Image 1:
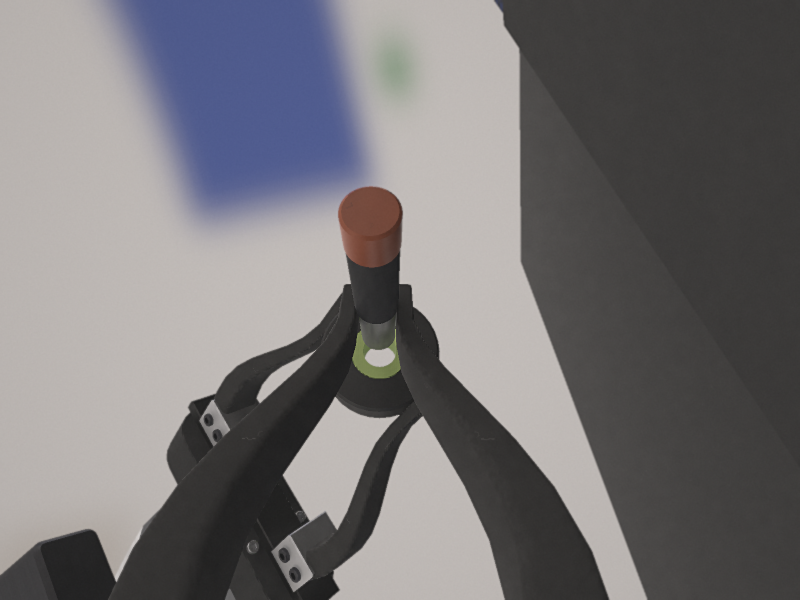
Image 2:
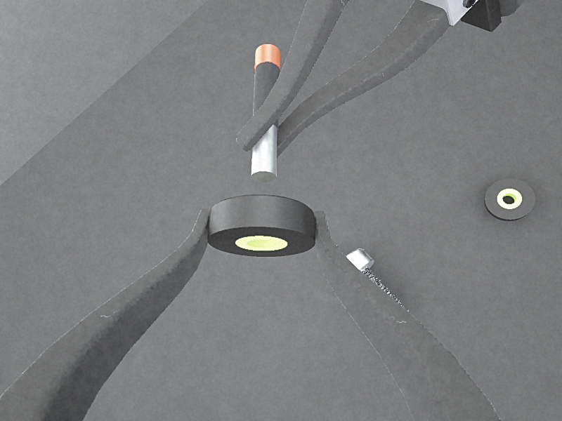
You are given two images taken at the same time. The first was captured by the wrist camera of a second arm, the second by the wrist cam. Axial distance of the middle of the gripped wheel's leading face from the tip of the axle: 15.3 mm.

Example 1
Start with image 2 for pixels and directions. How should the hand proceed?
It's lined up and straight, so guide it straight on.
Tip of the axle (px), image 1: (378, 334)
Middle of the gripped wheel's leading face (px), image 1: (379, 350)
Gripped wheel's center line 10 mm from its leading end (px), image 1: (380, 360)
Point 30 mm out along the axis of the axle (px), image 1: (380, 363)
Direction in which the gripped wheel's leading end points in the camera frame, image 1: [0.01, -0.42, -0.91]
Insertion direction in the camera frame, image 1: [0.00, -0.41, -0.91]
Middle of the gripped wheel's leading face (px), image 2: (262, 214)
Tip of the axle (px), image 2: (263, 176)
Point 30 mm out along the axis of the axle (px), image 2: (261, 254)
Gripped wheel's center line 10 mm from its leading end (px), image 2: (261, 241)
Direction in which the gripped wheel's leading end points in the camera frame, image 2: [0.02, -0.92, 0.38]
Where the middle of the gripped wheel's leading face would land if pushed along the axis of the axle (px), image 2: (263, 176)
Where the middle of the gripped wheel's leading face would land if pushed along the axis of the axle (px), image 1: (378, 334)
